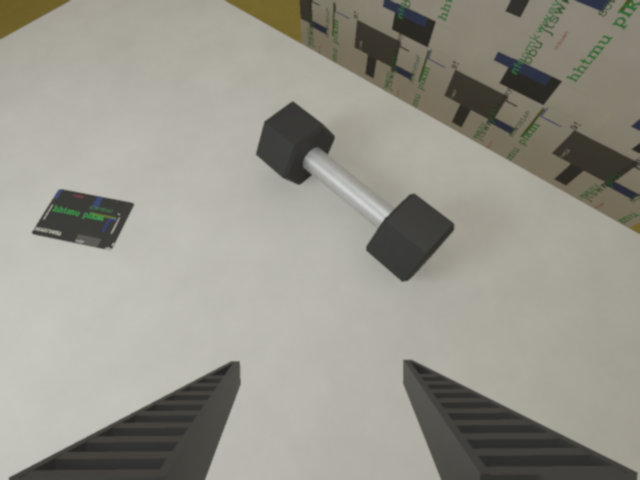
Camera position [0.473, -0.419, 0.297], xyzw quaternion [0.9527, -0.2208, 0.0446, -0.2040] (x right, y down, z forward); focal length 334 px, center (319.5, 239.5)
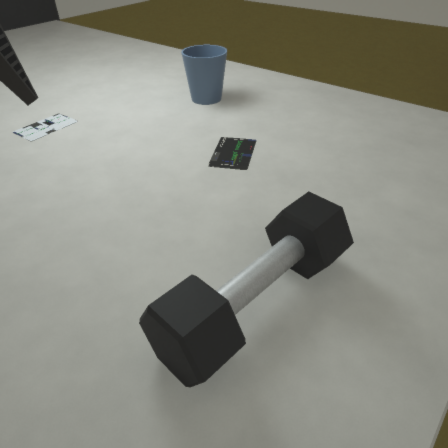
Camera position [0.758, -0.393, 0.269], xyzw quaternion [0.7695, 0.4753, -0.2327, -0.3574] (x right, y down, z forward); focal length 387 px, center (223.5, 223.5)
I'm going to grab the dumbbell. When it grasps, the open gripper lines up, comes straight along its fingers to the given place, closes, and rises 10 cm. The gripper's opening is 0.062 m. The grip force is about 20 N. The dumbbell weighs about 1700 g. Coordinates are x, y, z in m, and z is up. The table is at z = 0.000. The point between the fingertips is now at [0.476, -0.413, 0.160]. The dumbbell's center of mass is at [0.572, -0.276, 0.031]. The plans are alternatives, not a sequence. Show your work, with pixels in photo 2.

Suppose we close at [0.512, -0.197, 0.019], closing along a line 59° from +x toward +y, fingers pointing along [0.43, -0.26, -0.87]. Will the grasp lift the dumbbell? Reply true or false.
Open fingertips: [264, 219] and [325, 221]
Their height above the table: 0.019 m
Way in: clear.
The fingers overlap it by 0.012 m from their tips.
They meet a corner or a slope.
That's too steep for friction to hold.
Answer: false

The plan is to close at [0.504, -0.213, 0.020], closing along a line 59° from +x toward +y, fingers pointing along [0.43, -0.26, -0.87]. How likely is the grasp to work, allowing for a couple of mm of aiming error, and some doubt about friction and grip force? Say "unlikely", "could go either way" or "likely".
Open fingertips: [246, 218] and [307, 221]
Their height above the table: 0.020 m
Way in: clear.
The fingers overlap it by 0.012 m from their tips.
They meet a corner or a slope.
That's too steep for friction to hold.
Answer: unlikely
